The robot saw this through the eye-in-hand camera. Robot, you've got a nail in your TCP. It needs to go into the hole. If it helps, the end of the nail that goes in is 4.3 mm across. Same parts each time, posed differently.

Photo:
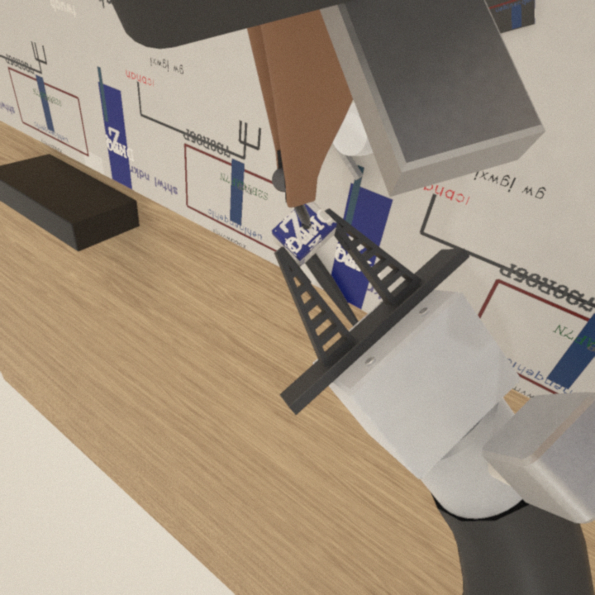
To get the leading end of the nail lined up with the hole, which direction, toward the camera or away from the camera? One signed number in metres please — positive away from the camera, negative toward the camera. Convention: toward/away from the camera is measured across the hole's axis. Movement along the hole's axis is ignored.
0.0027
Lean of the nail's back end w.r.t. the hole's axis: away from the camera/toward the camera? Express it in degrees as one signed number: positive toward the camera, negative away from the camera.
-1
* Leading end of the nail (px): [308, 224]
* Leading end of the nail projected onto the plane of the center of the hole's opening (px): [308, 229]
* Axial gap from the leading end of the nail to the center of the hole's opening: 0.0055 m

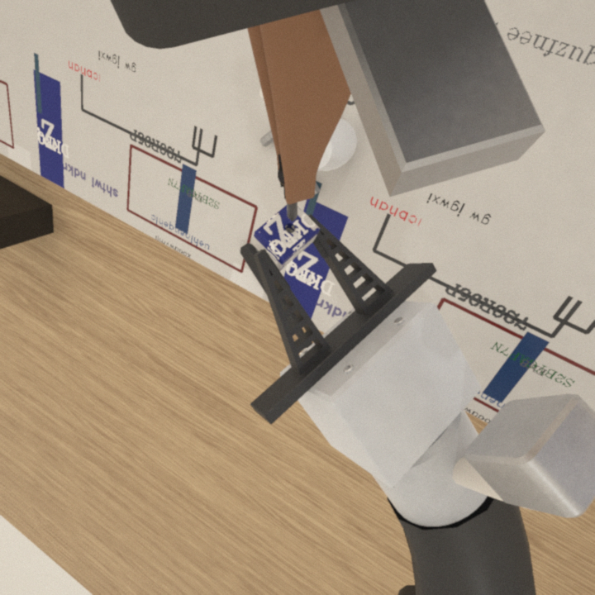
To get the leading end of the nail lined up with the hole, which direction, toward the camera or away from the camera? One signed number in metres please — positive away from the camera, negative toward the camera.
-0.0017
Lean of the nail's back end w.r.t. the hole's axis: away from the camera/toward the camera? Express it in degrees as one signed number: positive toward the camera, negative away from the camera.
6
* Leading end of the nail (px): [292, 220]
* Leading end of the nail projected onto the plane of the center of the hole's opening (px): [291, 223]
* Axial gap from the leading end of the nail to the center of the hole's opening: 0.0029 m

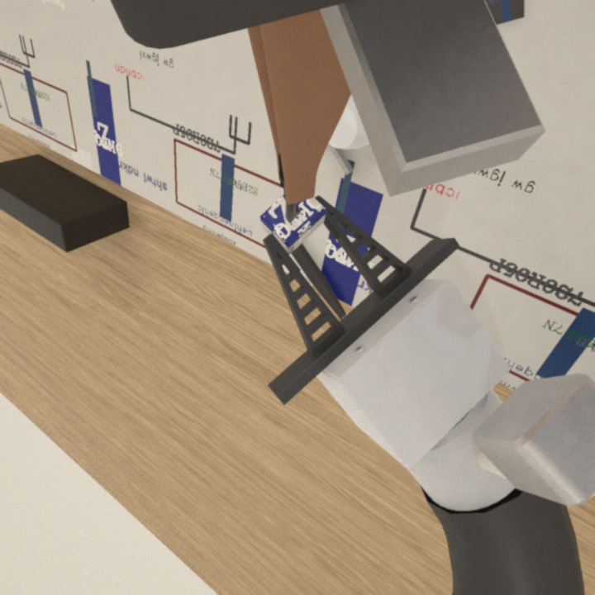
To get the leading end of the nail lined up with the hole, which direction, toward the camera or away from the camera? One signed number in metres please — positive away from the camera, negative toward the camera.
0.0066
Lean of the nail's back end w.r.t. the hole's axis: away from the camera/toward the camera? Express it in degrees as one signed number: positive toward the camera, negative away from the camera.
-1
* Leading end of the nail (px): [289, 222]
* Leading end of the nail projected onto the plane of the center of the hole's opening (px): [289, 223]
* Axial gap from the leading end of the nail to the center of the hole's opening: 0.0013 m

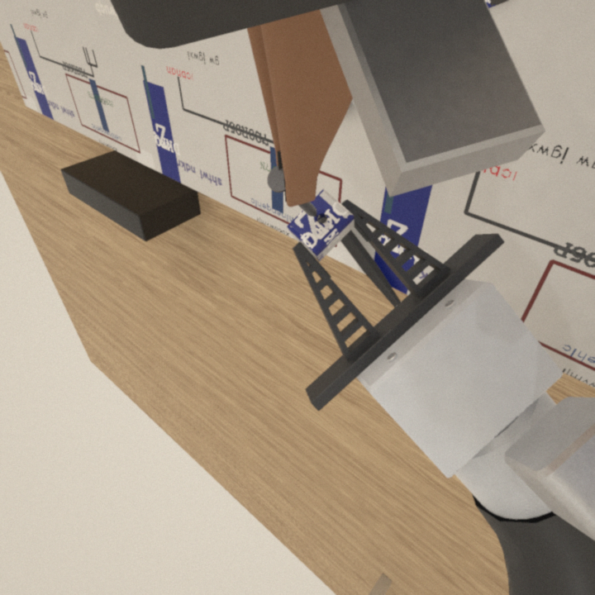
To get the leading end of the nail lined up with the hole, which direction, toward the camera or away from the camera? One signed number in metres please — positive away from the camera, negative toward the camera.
-0.0009
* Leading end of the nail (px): [316, 216]
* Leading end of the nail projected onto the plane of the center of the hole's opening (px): [316, 217]
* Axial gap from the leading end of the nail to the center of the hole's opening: 0.0015 m

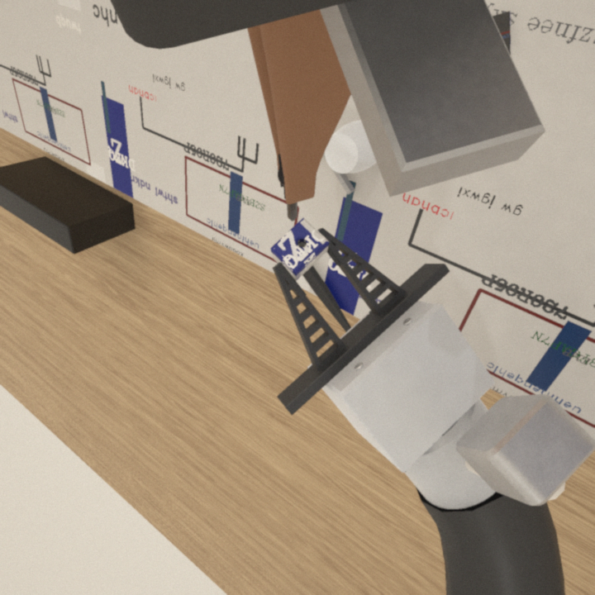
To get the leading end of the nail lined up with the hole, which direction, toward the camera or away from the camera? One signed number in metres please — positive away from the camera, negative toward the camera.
-0.0001
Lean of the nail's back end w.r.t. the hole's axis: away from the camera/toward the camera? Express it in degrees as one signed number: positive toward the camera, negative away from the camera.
0
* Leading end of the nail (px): [292, 220]
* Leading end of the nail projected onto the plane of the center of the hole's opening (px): [292, 242]
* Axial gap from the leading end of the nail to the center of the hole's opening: 0.0273 m

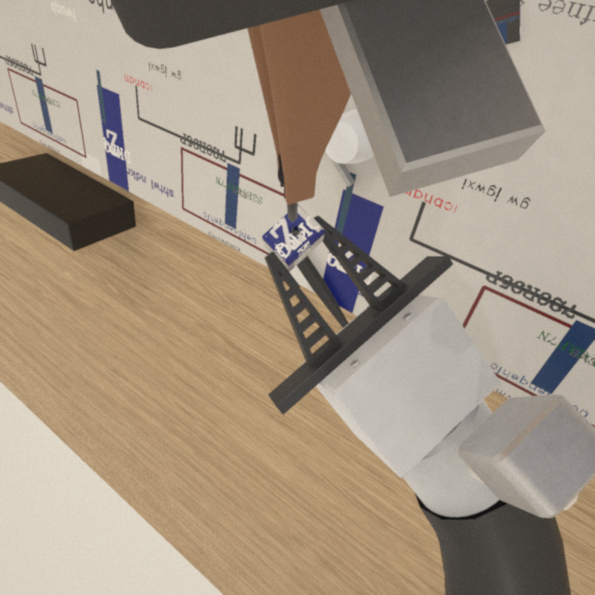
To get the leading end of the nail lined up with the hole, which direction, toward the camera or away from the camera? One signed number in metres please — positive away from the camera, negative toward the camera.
0.0012
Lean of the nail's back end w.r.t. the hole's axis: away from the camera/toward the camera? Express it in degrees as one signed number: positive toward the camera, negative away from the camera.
-1
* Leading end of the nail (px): [292, 221]
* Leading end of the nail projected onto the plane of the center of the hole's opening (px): [293, 232]
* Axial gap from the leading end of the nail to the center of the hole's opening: 0.0129 m

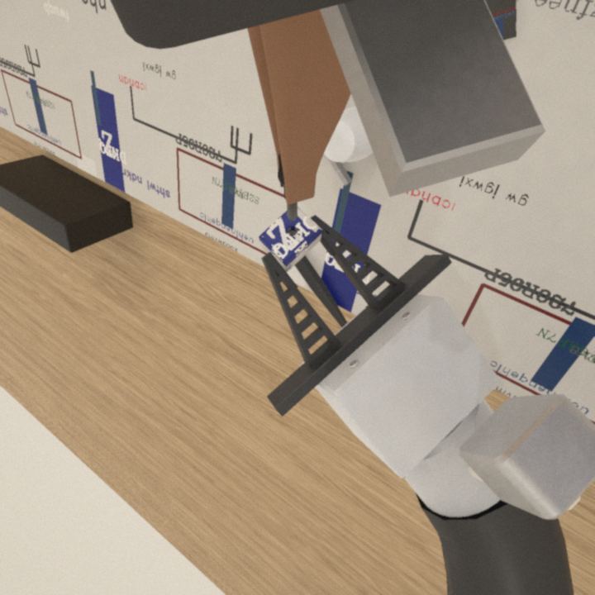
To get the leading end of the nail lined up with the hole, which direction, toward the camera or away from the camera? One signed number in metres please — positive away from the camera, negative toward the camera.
0.0000
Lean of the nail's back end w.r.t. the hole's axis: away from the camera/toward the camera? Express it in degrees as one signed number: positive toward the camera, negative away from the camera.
0
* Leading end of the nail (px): [292, 220]
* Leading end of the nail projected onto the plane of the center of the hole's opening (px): [292, 230]
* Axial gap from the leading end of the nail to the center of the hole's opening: 0.0110 m

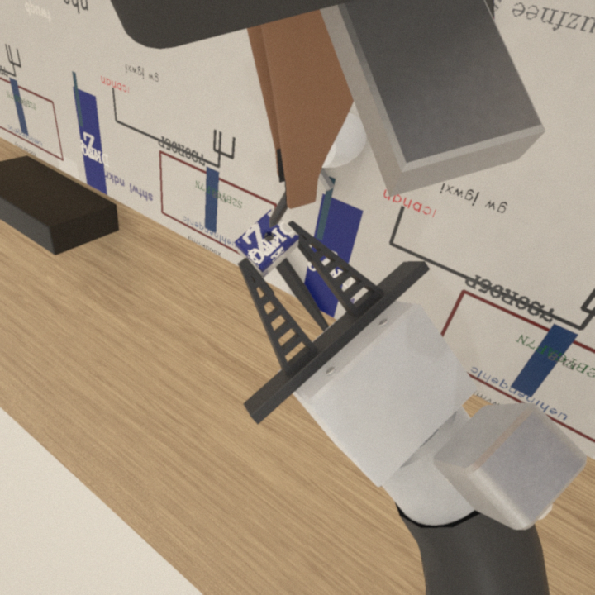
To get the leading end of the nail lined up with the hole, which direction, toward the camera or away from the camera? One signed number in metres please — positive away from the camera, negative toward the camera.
0.0008
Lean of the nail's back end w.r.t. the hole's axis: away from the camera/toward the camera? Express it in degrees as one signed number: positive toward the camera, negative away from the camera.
-5
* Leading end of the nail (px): [270, 227]
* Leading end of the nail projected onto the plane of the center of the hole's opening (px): [271, 237]
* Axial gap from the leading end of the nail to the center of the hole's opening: 0.0119 m
